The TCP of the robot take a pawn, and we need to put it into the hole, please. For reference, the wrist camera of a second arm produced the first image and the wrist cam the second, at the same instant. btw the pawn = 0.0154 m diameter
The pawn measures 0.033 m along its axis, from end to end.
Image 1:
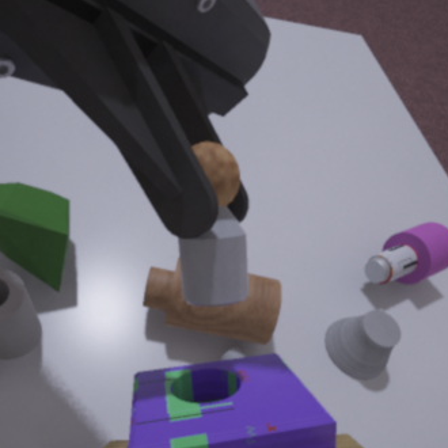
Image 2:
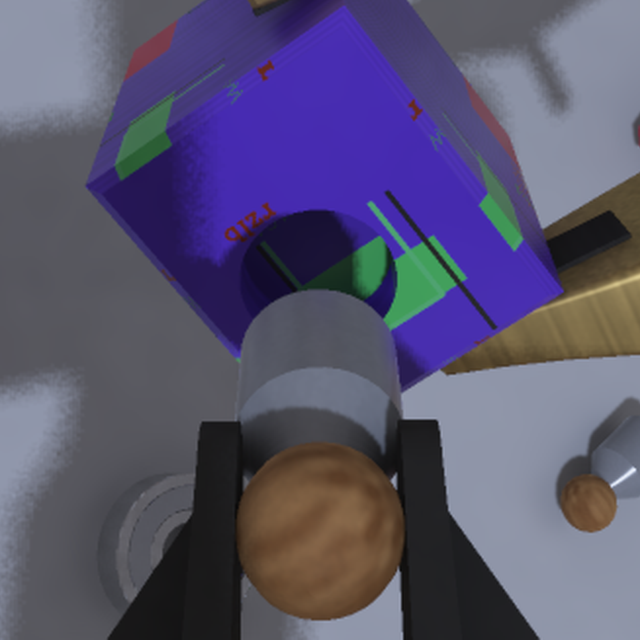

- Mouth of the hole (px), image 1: [205, 384]
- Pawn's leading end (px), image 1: [216, 297]
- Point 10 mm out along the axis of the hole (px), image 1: [202, 349]
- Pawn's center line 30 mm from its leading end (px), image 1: [207, 159]
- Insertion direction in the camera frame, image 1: [0.06, 0.95, 0.30]
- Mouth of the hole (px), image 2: [318, 281]
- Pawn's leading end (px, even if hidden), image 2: [318, 355]
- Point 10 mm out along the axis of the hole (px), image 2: [318, 325]
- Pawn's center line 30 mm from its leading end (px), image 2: [320, 559]
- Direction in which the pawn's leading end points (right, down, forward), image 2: [0.00, -0.34, 0.94]
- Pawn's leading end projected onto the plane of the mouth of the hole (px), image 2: [317, 245]
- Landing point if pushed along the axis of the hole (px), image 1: [222, 387]
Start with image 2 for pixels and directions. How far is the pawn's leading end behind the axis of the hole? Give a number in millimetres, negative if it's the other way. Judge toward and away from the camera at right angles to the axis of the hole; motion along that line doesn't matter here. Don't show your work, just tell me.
-4.6
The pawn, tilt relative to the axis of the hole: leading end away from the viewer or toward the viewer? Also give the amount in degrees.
0.0 degrees
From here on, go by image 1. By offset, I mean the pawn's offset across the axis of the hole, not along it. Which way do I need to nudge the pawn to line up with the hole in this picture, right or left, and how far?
Left, 4.1 mm
